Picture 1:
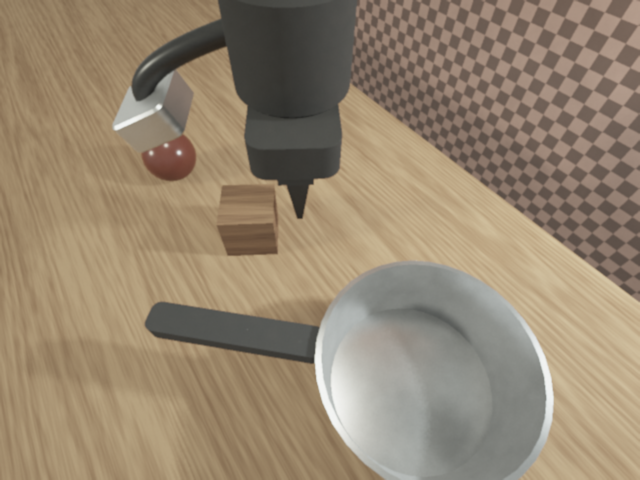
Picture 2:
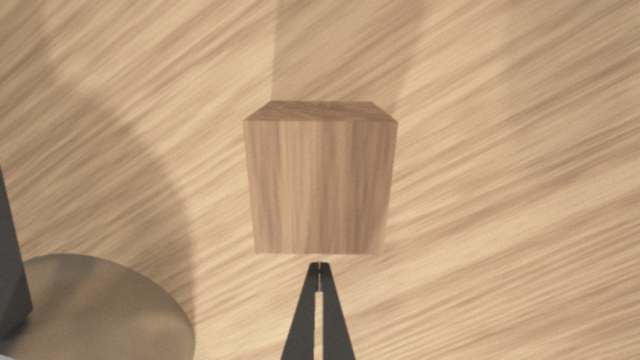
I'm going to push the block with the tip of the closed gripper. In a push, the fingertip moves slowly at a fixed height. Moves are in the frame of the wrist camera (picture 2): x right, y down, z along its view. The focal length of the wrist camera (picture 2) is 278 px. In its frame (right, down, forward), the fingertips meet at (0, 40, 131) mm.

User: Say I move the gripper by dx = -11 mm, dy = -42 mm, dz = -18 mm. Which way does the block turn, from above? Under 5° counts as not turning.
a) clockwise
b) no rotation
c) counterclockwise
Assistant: a
